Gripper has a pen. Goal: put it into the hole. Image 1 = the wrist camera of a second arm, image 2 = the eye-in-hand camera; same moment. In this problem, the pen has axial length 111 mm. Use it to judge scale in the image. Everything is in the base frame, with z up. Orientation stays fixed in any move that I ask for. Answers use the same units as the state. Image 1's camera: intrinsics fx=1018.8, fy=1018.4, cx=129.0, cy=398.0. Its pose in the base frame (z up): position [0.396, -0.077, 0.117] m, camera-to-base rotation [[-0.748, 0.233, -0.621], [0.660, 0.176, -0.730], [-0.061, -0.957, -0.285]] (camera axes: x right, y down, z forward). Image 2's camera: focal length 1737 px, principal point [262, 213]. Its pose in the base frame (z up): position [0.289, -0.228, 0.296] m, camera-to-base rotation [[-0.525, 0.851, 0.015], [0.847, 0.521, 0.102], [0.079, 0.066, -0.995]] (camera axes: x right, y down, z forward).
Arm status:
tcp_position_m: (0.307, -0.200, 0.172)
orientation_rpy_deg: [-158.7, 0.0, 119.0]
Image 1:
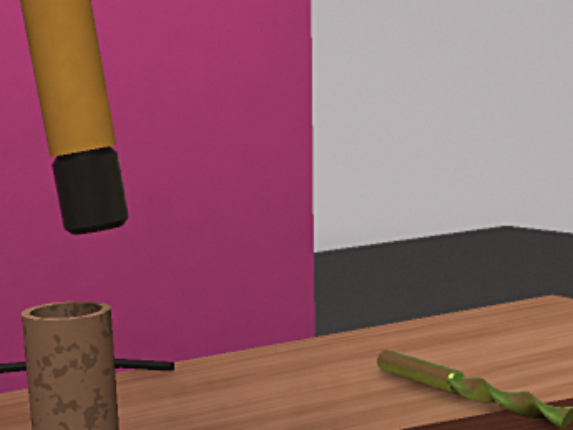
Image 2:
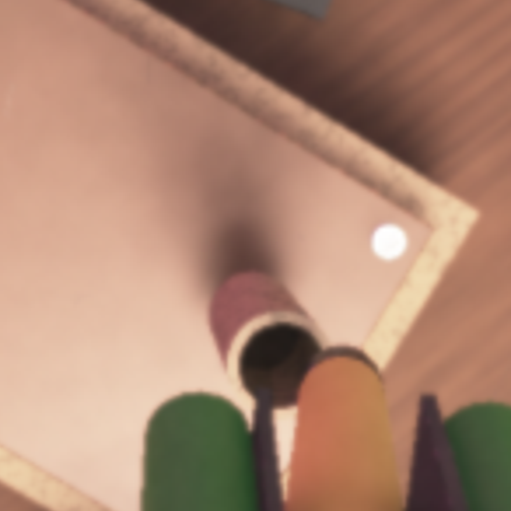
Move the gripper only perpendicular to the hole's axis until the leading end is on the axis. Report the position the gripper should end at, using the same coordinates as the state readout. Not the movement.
(0.310, -0.205, 0.172)
